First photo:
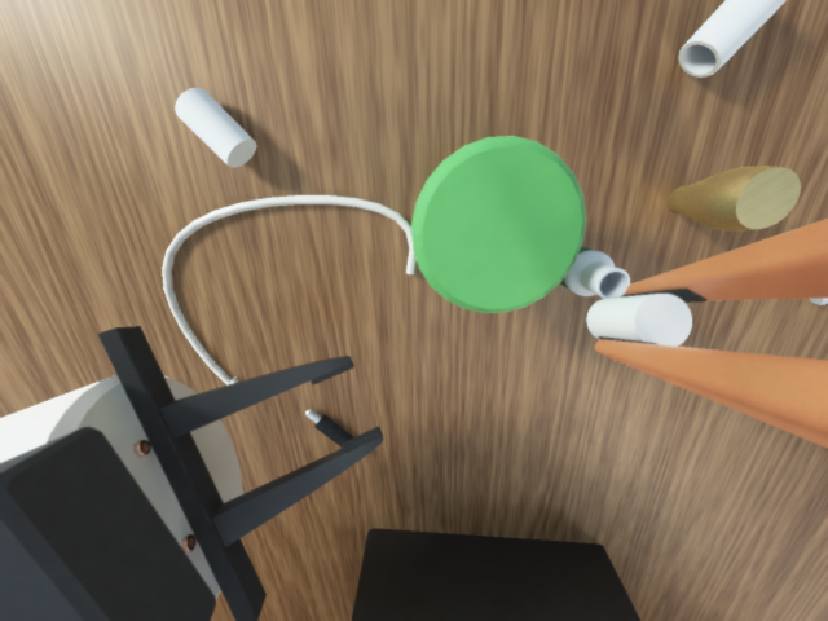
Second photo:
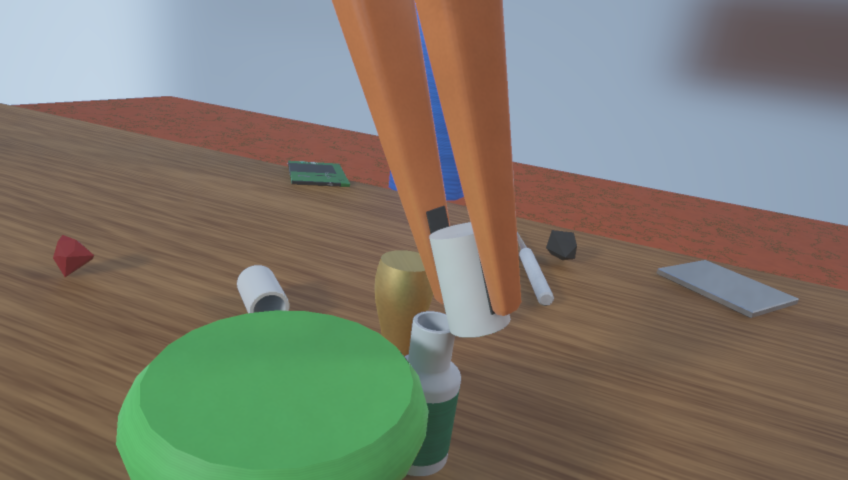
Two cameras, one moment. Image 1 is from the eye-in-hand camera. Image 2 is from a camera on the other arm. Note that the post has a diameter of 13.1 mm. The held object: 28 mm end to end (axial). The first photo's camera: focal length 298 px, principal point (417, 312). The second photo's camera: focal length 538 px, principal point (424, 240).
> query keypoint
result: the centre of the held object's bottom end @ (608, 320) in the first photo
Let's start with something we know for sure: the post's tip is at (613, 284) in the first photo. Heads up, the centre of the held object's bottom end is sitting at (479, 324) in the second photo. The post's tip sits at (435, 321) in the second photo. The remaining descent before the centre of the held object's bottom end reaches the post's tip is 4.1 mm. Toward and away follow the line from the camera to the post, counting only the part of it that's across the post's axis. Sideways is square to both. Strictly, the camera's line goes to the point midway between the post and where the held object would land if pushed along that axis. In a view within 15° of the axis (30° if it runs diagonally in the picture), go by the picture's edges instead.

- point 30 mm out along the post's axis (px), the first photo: (669, 309)
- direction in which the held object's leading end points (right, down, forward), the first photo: [0.03, 0.01, 1.00]
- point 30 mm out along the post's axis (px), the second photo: (449, 227)
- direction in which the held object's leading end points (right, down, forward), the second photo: [0.21, 0.96, 0.20]
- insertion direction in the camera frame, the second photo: [-0.12, 0.93, 0.34]
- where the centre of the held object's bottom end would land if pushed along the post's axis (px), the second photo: (477, 337)
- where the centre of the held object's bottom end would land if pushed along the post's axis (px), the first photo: (602, 316)

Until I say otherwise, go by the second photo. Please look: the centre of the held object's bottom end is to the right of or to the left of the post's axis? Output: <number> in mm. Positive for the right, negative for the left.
+13

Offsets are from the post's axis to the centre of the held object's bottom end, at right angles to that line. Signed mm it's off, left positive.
-13 mm

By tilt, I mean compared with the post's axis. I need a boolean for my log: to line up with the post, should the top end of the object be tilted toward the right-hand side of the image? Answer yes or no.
yes

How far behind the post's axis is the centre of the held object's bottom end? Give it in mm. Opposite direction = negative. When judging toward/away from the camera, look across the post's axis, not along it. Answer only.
-5

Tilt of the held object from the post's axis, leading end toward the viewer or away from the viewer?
toward

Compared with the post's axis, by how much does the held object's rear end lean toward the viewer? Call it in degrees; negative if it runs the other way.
-6

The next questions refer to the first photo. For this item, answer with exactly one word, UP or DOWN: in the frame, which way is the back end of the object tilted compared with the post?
UP

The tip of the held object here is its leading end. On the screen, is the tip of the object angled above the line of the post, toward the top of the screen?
No
